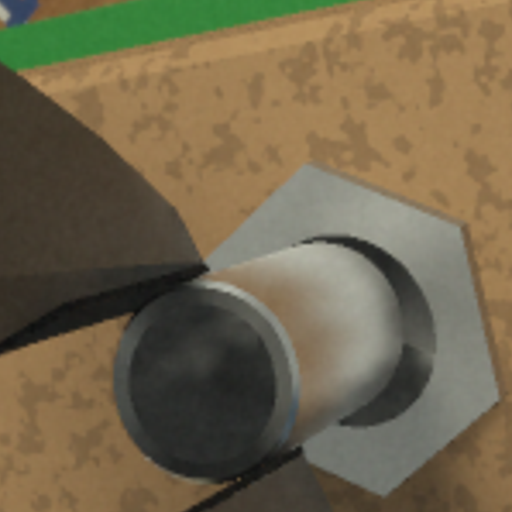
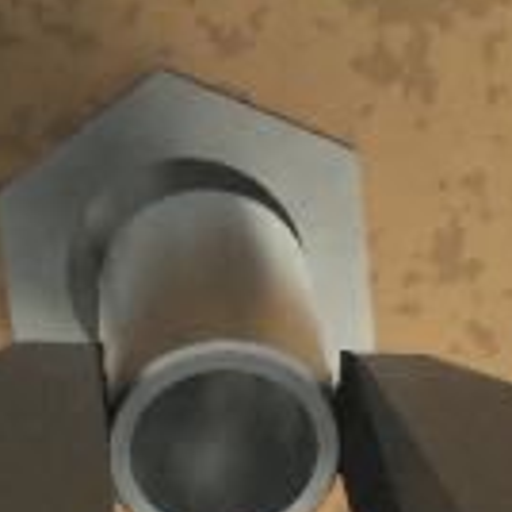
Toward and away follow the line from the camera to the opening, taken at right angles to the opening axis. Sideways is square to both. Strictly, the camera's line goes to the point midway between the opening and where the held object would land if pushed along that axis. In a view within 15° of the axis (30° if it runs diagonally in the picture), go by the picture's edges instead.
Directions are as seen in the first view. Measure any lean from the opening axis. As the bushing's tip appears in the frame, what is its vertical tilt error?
Tip tilted down
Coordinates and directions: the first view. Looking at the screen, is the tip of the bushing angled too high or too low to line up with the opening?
Too low
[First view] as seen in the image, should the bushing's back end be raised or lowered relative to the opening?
it should be lowered.
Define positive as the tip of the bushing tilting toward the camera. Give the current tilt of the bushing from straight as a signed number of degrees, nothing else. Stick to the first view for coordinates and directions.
-10
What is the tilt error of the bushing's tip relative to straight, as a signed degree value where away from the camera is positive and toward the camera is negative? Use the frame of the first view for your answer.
+10°
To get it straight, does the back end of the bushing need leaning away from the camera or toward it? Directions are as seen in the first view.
Away from the camera
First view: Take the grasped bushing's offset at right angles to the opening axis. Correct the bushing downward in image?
Yes
